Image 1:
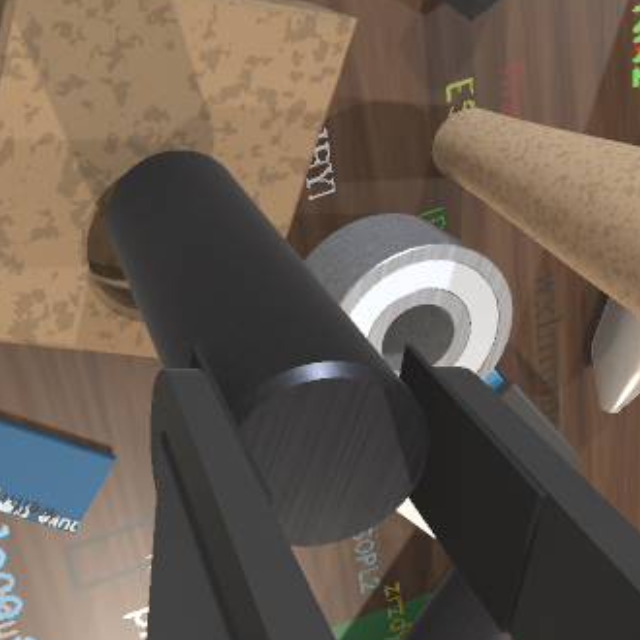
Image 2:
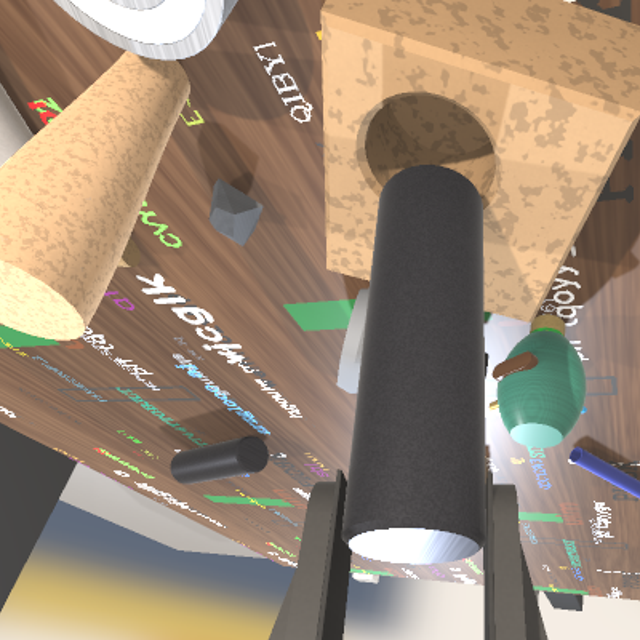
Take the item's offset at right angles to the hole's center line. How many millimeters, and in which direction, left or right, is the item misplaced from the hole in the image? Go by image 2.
2.8 mm, right
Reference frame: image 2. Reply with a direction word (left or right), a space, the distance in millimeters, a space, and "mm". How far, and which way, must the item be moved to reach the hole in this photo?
left 2.8 mm
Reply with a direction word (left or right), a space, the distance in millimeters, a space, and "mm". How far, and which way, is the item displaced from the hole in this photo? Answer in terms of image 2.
right 2.8 mm
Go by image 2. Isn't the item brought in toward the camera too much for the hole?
No
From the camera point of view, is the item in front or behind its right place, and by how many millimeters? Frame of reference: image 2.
Behind, 6.7 mm
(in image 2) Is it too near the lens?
No
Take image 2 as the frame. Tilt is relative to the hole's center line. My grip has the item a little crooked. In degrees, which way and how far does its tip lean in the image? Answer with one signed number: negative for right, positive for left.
8°
